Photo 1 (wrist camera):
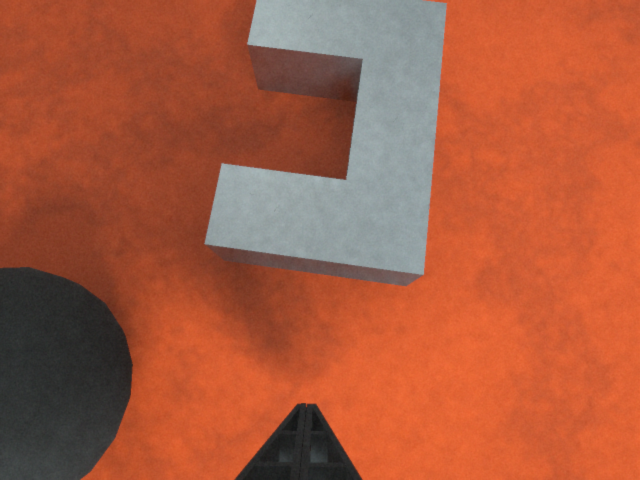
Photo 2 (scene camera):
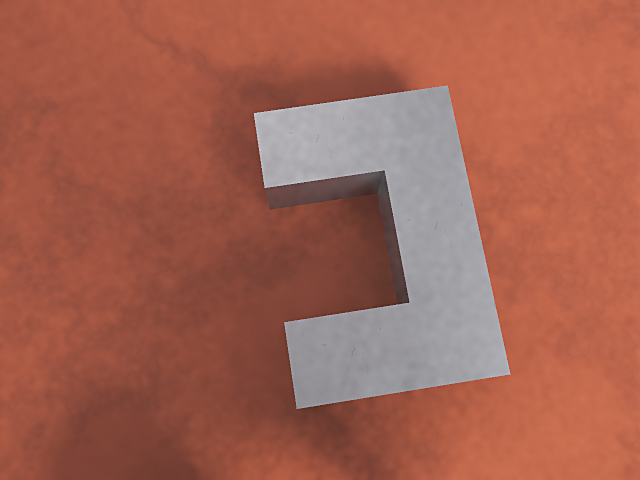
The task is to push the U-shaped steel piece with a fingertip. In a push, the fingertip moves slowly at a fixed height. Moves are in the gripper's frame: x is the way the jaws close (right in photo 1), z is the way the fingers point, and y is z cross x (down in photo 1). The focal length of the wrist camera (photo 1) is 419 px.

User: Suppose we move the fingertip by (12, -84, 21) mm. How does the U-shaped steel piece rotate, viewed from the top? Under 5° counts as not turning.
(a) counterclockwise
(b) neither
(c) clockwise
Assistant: b
